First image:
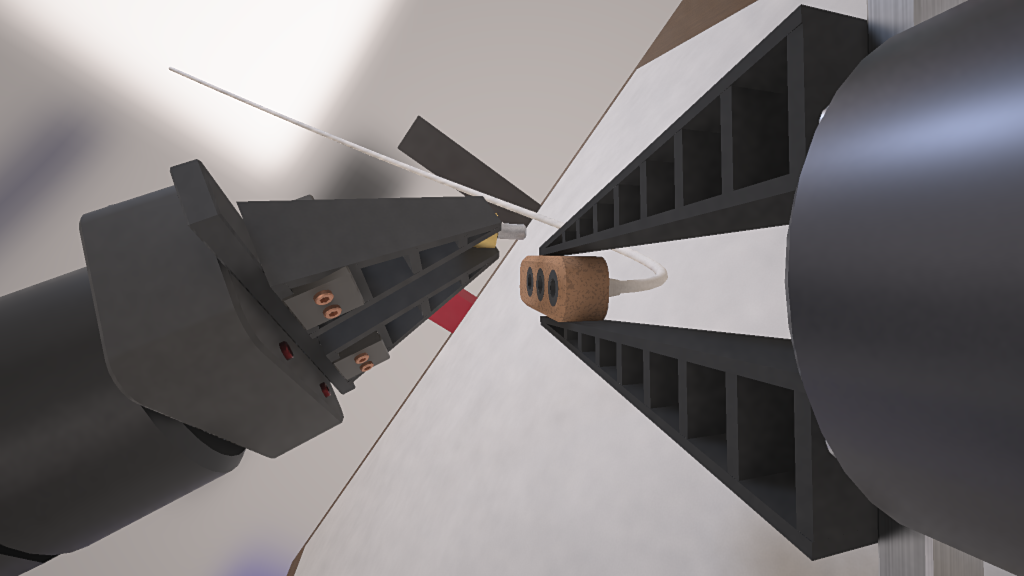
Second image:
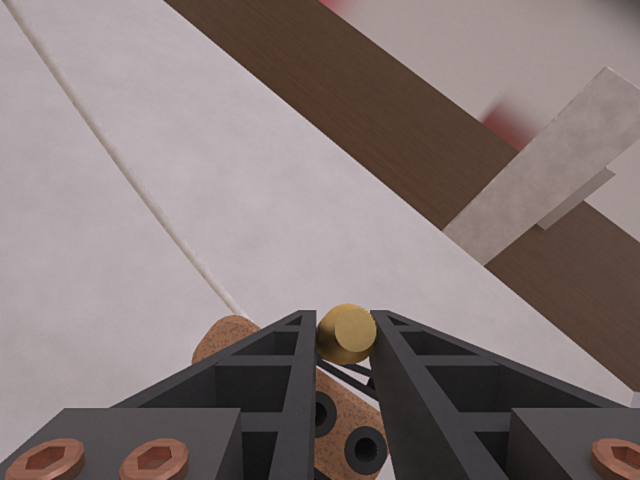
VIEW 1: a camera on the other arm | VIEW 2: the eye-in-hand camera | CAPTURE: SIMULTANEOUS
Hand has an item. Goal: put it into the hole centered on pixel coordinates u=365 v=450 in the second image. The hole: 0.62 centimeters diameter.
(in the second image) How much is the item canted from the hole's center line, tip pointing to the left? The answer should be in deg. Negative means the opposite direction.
+0.5

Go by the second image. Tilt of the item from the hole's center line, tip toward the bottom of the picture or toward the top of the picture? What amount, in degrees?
2.6° down

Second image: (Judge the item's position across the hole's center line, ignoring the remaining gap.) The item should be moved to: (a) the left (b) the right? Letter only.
b

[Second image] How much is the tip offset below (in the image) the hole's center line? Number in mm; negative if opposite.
-28.0
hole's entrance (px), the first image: (552,288)
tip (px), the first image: (525,232)
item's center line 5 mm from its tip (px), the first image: (511,231)
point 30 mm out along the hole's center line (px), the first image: (456,288)
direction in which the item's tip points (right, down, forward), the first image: [0.98, 0.04, 0.18]
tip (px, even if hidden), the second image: (333,340)
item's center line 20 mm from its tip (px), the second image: (345,334)
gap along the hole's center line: 3.9 mm
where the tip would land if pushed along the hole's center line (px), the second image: (331,340)
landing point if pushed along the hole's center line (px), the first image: (536,232)

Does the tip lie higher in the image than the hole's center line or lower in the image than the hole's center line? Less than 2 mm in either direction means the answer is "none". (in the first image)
higher

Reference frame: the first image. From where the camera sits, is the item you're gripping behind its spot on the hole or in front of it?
Behind

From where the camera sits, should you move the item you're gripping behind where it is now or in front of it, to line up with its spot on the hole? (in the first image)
In front
